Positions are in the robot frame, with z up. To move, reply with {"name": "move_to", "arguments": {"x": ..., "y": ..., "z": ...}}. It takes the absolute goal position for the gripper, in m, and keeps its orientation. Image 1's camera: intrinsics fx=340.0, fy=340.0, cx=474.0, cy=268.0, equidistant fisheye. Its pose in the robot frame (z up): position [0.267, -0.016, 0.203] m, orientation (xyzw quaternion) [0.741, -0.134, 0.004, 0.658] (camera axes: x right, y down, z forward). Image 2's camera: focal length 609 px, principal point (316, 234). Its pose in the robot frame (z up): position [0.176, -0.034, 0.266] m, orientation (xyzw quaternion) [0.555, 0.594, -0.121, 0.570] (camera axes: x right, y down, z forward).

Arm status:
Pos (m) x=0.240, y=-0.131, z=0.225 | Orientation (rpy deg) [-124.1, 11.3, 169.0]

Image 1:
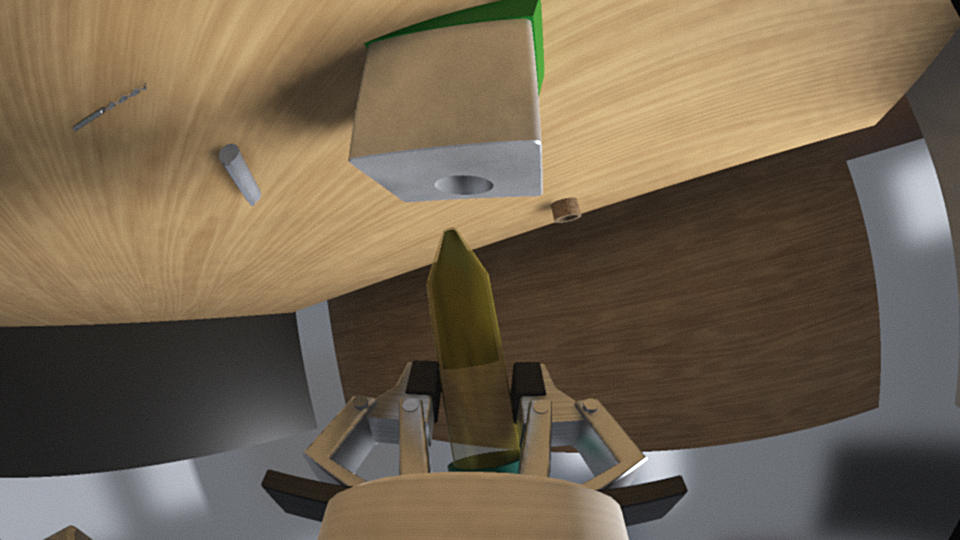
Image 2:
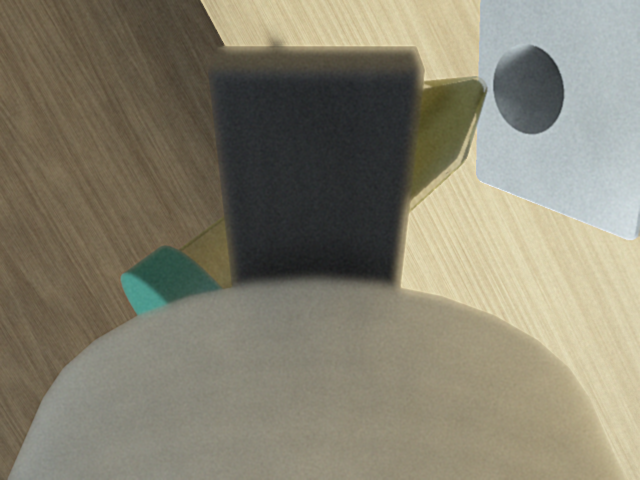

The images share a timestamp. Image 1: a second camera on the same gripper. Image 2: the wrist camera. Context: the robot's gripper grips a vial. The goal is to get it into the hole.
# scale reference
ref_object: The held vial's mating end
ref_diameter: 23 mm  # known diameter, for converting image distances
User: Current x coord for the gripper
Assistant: 0.240 m

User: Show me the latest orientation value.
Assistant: [-124.1, 11.3, 169.0]

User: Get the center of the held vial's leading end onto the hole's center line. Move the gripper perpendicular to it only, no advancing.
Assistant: {"name": "move_to", "arguments": {"x": 0.245, "y": -0.132, "z": 0.226}}
